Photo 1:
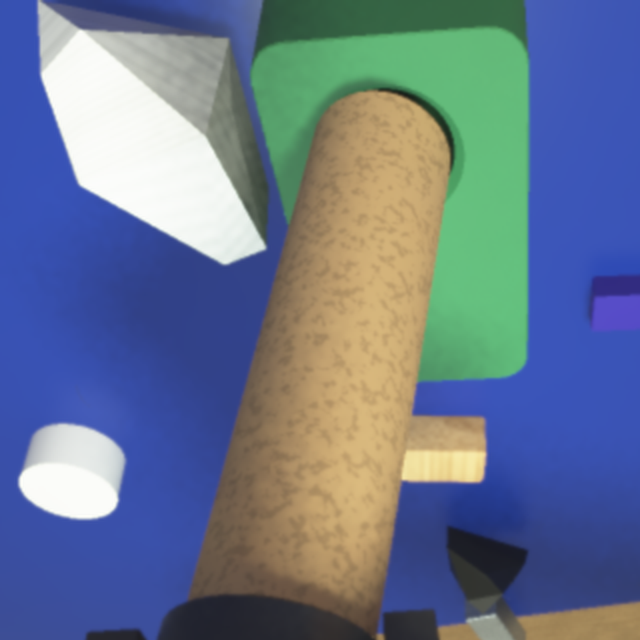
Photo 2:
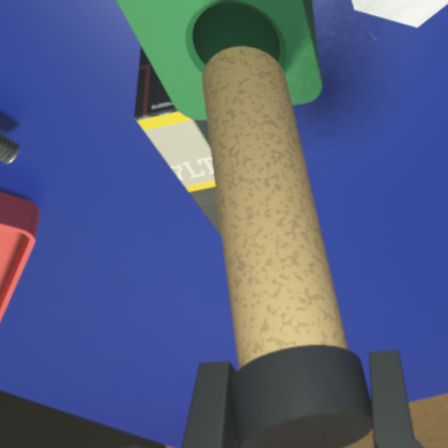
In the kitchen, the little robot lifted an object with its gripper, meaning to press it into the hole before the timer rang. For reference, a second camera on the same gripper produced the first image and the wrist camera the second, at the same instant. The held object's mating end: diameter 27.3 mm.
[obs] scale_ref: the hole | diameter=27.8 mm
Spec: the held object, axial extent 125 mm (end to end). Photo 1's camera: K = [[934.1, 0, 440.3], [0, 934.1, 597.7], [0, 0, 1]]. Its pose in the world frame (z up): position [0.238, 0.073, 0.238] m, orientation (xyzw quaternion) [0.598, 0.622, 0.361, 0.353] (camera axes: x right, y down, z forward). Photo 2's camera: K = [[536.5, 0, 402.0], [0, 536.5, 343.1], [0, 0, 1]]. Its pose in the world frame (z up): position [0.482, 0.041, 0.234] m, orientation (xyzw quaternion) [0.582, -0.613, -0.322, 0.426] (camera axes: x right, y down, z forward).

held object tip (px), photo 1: (381, 157)
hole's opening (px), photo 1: (388, 158)
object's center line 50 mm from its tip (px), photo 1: (341, 345)
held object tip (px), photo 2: (245, 85)
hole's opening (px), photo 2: (237, 48)
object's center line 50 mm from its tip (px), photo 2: (265, 198)
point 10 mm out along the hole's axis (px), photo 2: (237, 69)
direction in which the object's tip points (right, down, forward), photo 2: [-0.24, -0.87, 0.43]
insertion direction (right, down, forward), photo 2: [-0.15, -0.89, 0.43]
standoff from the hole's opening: 9 mm
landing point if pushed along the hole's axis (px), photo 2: (244, 66)
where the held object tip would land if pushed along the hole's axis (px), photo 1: (383, 128)
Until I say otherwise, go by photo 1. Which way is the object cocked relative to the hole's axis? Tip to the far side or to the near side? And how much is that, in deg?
near side, 1 degree
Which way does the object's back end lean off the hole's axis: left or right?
left
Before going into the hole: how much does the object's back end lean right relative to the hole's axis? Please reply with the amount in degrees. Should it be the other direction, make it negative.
-6
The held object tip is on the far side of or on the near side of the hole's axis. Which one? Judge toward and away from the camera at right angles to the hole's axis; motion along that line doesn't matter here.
near side
